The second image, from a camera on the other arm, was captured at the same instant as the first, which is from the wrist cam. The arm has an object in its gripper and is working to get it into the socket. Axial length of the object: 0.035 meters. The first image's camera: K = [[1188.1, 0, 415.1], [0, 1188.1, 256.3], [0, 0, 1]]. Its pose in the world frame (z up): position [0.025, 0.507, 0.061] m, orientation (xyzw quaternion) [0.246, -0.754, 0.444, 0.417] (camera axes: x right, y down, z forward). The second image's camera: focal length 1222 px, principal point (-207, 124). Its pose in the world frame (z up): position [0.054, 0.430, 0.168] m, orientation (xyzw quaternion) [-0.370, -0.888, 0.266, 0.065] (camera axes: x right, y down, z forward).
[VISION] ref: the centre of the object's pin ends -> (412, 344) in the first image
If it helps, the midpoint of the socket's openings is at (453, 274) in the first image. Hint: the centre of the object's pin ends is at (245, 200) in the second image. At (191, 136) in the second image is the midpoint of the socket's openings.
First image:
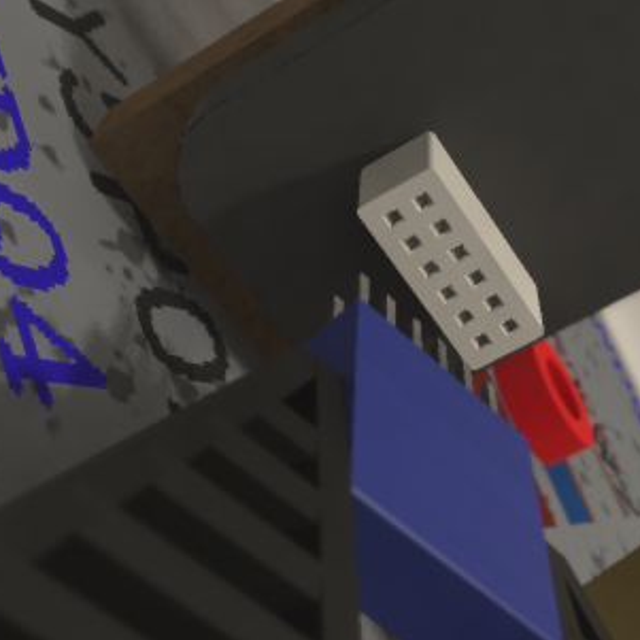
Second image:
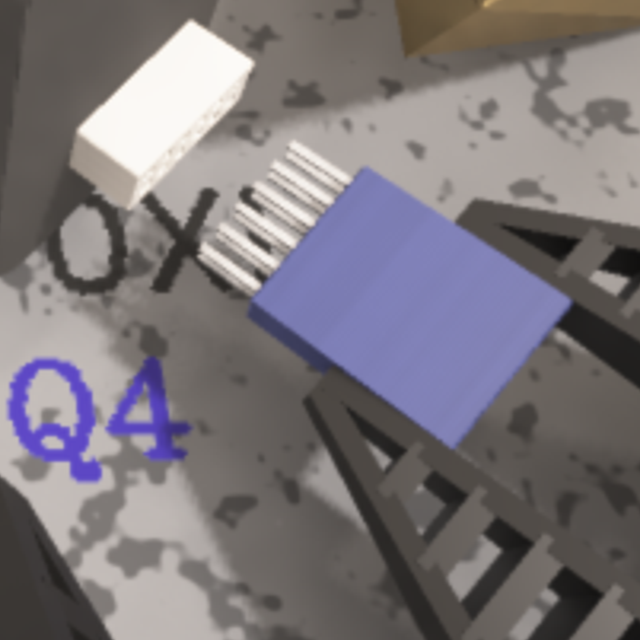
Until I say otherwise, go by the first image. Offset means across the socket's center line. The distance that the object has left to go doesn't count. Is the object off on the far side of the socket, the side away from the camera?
Yes

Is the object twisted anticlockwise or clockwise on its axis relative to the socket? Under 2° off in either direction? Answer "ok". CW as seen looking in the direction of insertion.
anticlockwise

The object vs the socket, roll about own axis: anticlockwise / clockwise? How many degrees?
anticlockwise, 13°

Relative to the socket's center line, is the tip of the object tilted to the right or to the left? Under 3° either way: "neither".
neither

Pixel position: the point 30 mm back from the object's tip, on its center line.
(420, 558)

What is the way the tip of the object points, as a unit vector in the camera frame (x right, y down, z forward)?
[-0.02, -0.47, 0.88]

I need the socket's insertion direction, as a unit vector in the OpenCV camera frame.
[0.00, -0.48, 0.87]

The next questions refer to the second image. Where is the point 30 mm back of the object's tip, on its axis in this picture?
(467, 355)

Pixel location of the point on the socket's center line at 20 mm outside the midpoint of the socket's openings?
(330, 235)

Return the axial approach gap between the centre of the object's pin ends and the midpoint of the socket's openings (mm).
9 mm

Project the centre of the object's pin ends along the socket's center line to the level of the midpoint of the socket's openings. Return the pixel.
(183, 155)

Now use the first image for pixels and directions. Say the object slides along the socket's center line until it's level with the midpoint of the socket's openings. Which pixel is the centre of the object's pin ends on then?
(413, 295)
